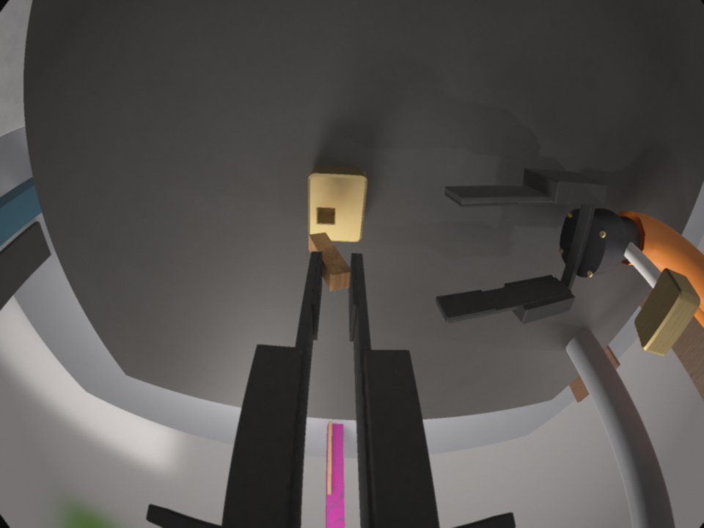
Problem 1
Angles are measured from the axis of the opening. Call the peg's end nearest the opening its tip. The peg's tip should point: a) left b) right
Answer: b

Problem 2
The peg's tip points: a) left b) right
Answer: a

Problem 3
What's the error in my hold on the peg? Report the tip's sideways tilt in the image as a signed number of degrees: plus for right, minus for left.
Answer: -21°

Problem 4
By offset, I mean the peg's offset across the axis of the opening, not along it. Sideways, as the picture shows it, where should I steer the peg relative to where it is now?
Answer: Further right

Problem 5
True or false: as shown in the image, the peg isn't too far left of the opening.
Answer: False

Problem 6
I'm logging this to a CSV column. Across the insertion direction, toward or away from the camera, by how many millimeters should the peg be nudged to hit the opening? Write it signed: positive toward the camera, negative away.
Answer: 8

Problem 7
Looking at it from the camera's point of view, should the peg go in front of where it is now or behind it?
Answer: front

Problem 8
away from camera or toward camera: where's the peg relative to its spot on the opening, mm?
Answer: away from camera, 8 mm
